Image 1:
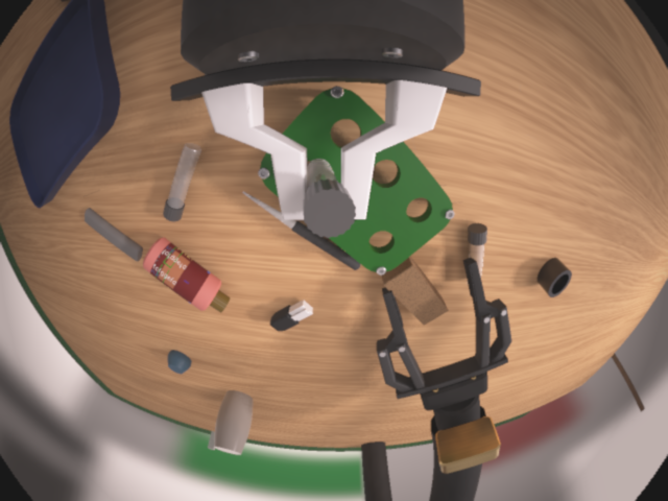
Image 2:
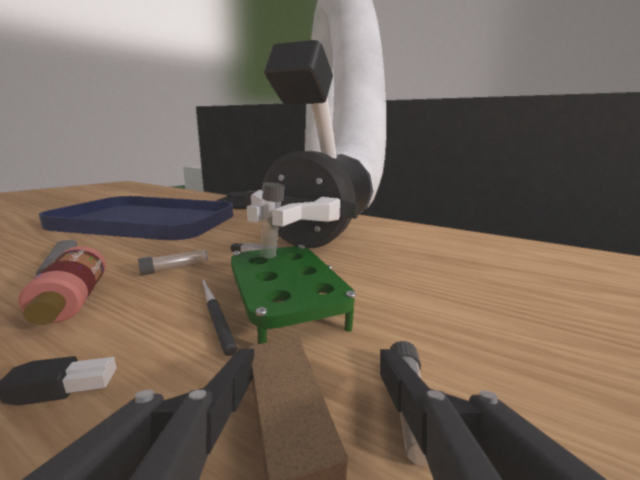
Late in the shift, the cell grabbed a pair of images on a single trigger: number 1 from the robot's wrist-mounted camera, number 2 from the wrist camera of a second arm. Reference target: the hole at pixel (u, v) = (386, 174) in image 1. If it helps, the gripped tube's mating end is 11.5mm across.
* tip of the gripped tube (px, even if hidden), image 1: (318, 170)
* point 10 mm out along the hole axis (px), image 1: (390, 179)
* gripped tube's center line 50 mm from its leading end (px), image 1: (329, 211)
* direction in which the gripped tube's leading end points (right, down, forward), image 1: [-0.12, -0.53, 0.84]
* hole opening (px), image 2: (306, 270)
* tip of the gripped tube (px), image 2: (267, 255)
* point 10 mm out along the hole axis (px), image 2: (306, 256)
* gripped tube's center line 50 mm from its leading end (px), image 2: (273, 187)
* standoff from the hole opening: 4 mm
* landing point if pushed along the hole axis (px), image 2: (267, 260)
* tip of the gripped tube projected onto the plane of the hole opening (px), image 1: (319, 168)
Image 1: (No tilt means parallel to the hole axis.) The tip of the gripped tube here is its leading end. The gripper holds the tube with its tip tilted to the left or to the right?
The tip is tilted to the left.
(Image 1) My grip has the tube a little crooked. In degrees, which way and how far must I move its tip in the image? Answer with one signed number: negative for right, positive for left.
-7°
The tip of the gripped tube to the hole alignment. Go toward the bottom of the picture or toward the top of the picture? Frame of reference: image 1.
down
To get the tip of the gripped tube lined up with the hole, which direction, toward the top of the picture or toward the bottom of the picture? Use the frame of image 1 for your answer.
down
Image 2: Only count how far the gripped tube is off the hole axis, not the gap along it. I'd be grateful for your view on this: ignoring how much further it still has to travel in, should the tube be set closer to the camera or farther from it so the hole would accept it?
closer
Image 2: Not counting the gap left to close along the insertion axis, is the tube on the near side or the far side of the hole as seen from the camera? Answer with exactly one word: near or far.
far
